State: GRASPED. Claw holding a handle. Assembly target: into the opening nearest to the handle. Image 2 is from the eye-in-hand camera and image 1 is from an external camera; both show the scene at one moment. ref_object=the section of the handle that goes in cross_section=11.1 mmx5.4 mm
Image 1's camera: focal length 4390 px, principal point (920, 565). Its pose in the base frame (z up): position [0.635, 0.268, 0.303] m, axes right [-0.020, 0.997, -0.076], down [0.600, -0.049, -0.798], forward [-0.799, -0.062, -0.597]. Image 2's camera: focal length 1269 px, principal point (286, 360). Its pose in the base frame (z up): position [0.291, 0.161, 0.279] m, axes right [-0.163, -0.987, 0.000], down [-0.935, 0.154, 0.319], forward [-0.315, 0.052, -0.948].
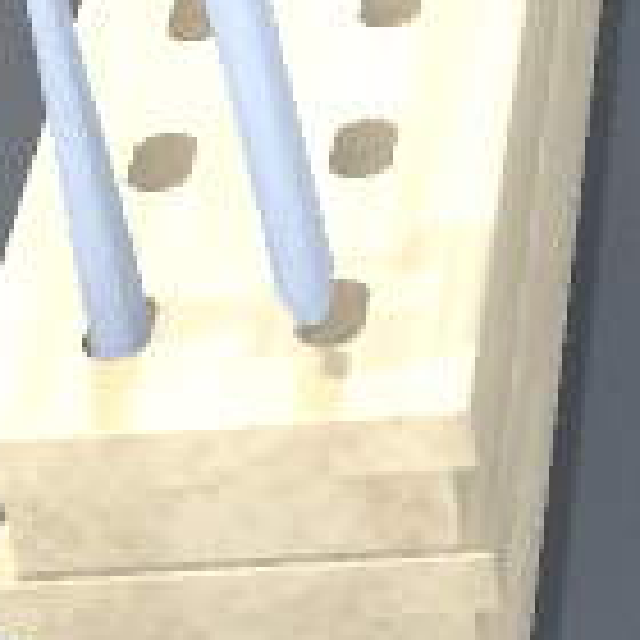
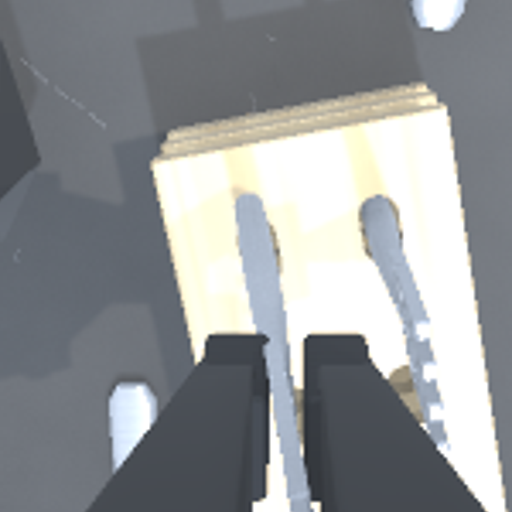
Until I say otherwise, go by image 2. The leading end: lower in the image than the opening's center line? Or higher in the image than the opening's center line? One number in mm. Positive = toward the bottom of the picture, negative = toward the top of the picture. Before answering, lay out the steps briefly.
Leading end at (251, 215), opening at (259, 252)
Gap along the axis ≈ 5.8 mm
Pushed straight in, it lands at (251, 209)
Its miss has a component of 42.8 px toward the top of the picture
Scale that way ≈ 5.16 px/mm
Offset = 42.8 / 5.16 = 8.3 mm
Final answer: -8.3
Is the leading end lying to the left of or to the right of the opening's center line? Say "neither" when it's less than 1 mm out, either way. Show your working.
Leading end at (251, 215), opening at (259, 252)
Gap along the axis ≈ 5.8 mm
Pushed straight in, it lands at (251, 209)
Its miss has a component of 7.2 px left
Scale that way ≈ 5.26 px/mm
Offset = 7.2 / 5.26 = 1.4 mm
Final answer: left
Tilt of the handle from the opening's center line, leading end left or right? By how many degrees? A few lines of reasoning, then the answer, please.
Leading end at (251, 215)
50 mm back along its center line: (267, 307)
If it were straight, that would be at (242, 287)
The difference has a component of 24.9 px right
At about 6.77 px/mm, that's 24.9 / 6.77 = 3.7 mm
Its rear end leans asin(3.7 / 50) = 4° that way, so its leading end points left
Final answer: 4° left
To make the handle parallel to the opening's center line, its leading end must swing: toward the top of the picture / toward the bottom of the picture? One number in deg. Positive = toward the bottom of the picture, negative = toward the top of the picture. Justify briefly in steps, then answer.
Leading end at (251, 215)
50 mm back along its center line: (267, 307)
If it were straight, that would be at (242, 287)
The difference has a component of 20.6 px toward the bottom of the picture
At about 6.52 px/mm, that's 20.6 / 6.52 = 3.2 mm
Its rear end leans asin(3.2 / 50) = 4° that way, so its leading end points toward the top of the picture
Final answer: 4
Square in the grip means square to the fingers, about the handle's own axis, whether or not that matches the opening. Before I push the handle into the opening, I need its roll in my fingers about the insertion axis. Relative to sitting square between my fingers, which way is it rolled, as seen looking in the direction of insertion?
Counterclockwise
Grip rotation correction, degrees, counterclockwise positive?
-10°
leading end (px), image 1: (313, 310)
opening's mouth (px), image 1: (332, 312)
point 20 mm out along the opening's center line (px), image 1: (303, 156)
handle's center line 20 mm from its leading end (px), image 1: (273, 145)
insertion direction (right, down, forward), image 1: [0.08, 0.80, 0.60]
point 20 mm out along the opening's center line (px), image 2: (257, 279)
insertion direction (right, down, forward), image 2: [0.00, -0.32, 0.95]
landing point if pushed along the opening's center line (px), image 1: (322, 355)
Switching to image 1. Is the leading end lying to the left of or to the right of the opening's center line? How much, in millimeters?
1.9 mm left
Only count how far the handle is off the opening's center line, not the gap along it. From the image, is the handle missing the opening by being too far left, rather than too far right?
Yes
